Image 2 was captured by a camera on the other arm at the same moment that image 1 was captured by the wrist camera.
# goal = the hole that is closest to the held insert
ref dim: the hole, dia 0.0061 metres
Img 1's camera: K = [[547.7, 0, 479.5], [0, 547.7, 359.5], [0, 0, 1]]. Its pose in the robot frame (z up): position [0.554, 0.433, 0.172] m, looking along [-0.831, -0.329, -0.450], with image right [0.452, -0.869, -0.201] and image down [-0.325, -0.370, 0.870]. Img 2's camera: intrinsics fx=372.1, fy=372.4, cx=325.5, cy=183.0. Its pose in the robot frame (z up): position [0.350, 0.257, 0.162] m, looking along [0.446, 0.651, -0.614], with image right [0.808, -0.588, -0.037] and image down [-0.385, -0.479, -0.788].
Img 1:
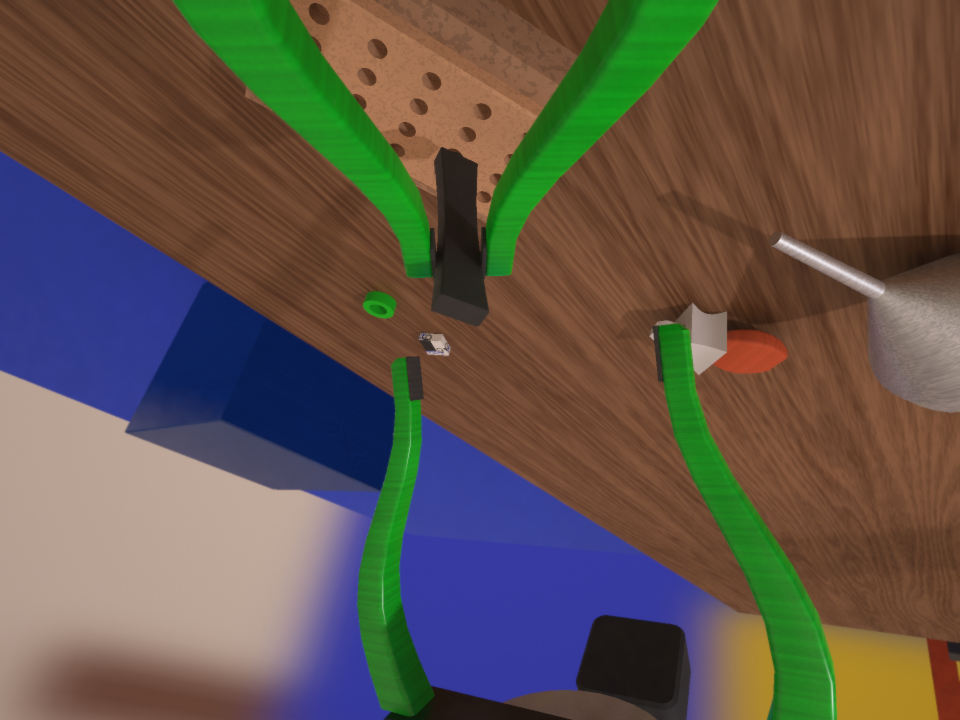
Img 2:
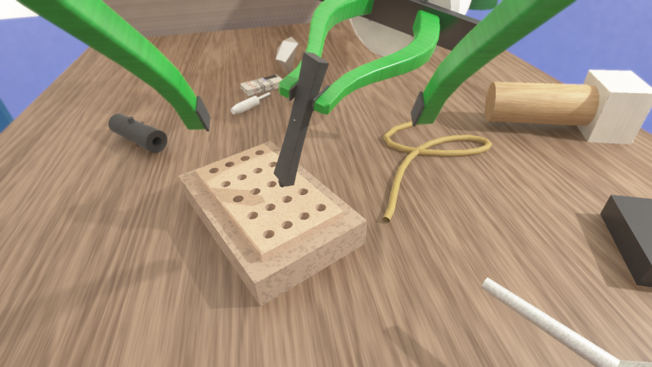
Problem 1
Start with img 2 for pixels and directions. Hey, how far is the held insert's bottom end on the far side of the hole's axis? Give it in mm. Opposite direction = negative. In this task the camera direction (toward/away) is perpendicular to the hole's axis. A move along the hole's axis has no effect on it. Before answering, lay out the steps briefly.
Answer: Img 2: leading end at (281, 186), hole at (286, 199)
Img 1: leading end at (455, 155), hole at (467, 134)
Let g be the gap along the axis, d the offset away from img 2's camera, and s the offset to the right in img 2
s ≈ -1.9 mm
In img 2 it looks 7.7 mm out along the axis: 0.77 g + 0.64 d = 7.7
In img 1 it looks 7.2 mm out along the axis: 0.67 g - 0.46 d - 0.58 s = 7.2
Solving: g = 9.5 mm, d = 0.6 mm
Final answer: 0.6
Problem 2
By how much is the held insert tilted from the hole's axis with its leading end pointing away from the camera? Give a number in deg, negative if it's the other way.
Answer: -2
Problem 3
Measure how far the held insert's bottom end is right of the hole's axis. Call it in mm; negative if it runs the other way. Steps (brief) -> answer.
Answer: Leading end at (281, 186), hole at (286, 199)
Gap along the axis ≈ 9.6 mm
Pushed straight in, it lands at (283, 199)
Its miss has a component of 3.3 px left
Scale that way ≈ 1.75 px/mm
Offset = 3.3 / 1.75 = 1.9 mm
Final answer: -1.9
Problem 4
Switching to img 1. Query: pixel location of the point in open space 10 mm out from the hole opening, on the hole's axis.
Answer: (460, 155)
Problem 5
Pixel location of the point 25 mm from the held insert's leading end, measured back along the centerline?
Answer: (456, 198)
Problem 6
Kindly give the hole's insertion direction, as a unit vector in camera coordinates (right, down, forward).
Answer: [0.20, -0.87, 0.45]
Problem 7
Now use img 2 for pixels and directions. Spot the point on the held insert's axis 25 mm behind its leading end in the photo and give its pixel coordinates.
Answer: (292, 147)
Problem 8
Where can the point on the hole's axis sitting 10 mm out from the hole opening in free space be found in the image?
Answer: (285, 185)
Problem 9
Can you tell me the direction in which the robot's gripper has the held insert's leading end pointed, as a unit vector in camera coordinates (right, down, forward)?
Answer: [-0.28, 0.81, 0.51]
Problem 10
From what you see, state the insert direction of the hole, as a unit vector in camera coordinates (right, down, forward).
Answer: [0.04, 0.79, 0.61]
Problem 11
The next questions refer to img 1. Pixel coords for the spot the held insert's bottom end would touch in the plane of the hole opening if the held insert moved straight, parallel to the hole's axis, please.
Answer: (461, 135)
